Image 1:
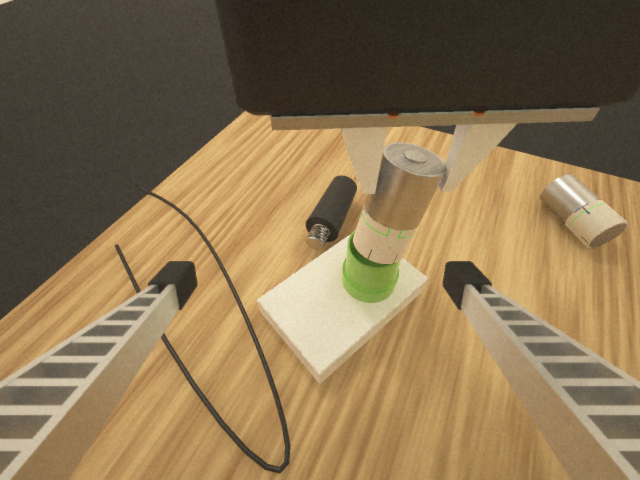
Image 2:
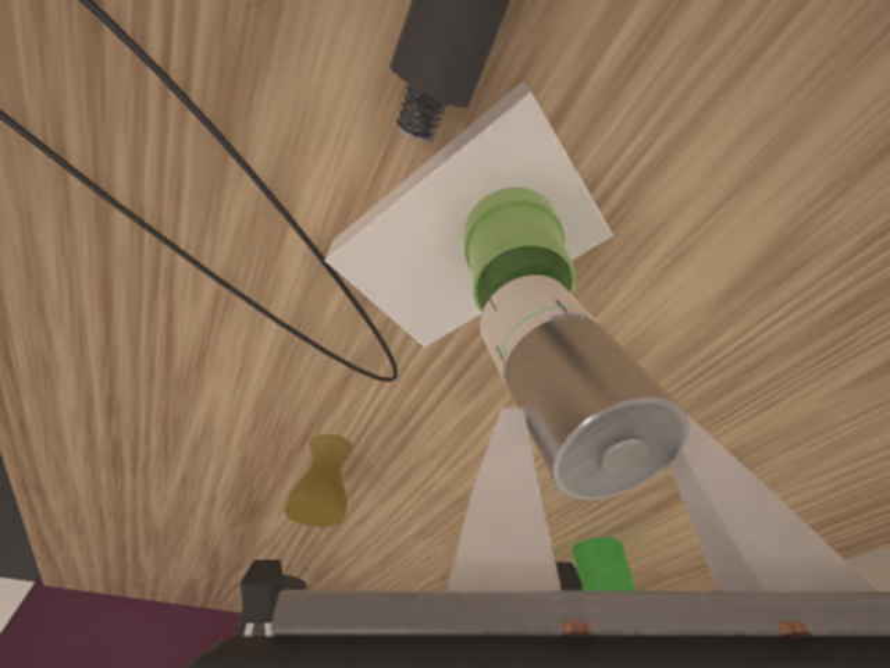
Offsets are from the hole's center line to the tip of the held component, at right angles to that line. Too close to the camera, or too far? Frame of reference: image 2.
Too far.
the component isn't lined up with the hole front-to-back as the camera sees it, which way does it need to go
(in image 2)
forward, toward the camera
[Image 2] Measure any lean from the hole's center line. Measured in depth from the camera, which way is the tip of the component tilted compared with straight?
Away from the camera
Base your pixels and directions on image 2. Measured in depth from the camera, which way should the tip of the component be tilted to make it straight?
Toward the camera
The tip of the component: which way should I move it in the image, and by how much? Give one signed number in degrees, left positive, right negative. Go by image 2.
-13°
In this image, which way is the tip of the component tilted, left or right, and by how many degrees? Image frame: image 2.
Left, 13 degrees
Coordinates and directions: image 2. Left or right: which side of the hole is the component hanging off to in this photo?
left
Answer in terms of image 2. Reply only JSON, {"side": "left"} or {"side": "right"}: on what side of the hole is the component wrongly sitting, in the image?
{"side": "left"}
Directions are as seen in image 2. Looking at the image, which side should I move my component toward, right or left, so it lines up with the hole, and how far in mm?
Right, 2 mm
